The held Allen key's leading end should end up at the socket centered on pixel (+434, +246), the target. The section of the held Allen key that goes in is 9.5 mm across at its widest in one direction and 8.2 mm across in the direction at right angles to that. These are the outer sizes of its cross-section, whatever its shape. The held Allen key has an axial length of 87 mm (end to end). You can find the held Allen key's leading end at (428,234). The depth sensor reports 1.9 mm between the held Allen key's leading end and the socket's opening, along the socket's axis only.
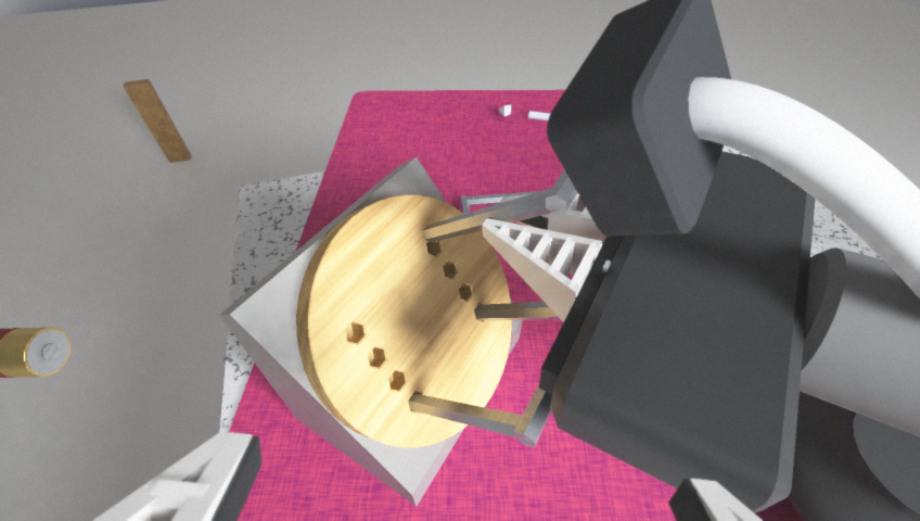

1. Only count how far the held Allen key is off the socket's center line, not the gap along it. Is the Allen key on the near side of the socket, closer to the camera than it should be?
Yes

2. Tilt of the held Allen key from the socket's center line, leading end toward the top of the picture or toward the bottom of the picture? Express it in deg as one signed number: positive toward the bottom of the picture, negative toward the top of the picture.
0

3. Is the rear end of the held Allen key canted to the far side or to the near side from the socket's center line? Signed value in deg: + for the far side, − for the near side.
1

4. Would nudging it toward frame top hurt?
Yes

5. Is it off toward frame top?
Yes

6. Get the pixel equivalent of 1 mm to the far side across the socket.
1.4

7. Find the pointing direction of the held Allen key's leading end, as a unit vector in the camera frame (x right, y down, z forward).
[-0.67, 0.12, 0.74]

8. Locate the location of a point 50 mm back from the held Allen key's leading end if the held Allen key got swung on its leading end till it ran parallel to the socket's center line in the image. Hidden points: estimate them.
(497,216)

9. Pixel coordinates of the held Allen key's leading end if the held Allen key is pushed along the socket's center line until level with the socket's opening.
(426,234)
